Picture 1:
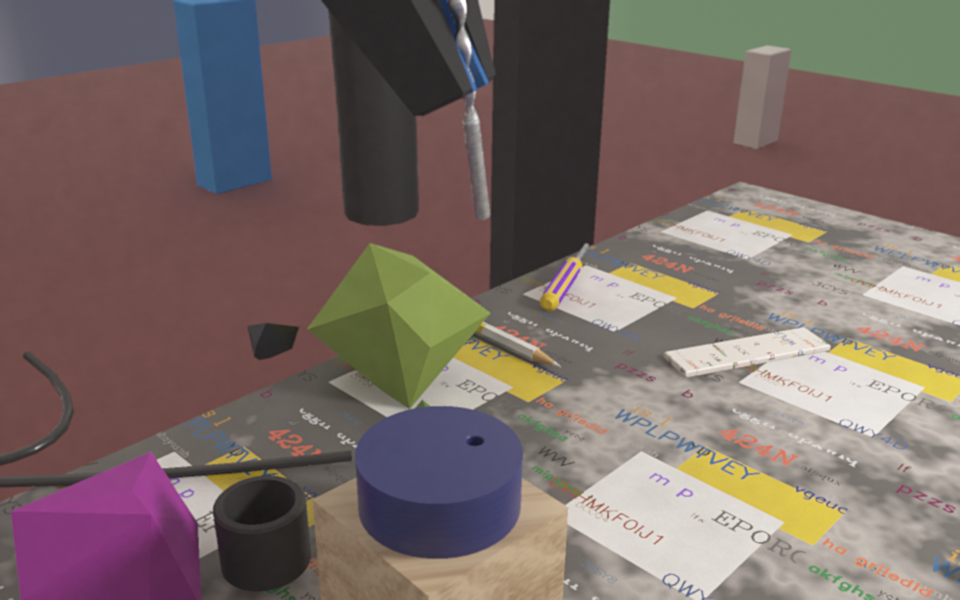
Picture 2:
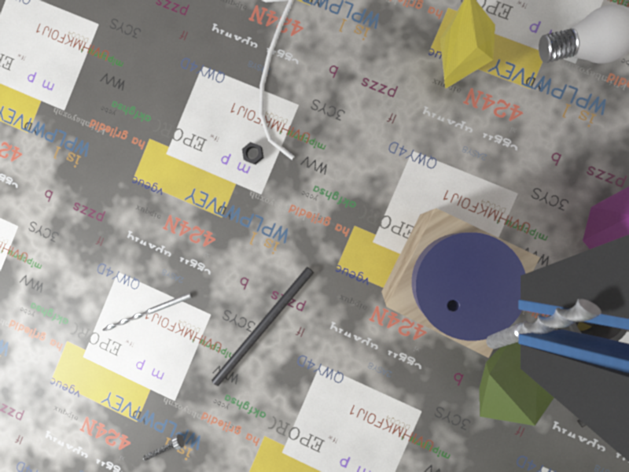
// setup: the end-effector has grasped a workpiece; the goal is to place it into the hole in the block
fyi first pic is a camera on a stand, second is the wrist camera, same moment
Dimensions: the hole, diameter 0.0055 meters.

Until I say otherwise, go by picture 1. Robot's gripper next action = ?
Swing the workpiece's rear end 6.2 deg to the right and 16.5 deg away from the viewer, pivoting on its leading end. Move the workpiece 1.6 mm to the left. Then slide it straight in.
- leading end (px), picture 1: [482, 216]
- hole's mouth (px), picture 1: [474, 440]
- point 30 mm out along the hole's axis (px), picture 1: [475, 355]
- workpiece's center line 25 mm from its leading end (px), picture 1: [472, 138]
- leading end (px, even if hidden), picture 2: [492, 342]
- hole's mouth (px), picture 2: [453, 305]
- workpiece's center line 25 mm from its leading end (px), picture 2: [517, 333]
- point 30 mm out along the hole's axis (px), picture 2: [467, 316]
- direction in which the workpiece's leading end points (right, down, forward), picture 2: [0.10, 0.30, 0.95]
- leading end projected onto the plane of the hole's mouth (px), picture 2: [450, 307]
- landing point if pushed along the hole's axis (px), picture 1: [479, 440]

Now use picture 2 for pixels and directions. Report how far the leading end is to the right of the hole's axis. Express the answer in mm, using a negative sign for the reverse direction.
-1.4

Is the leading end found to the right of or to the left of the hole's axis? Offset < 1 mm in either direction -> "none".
left
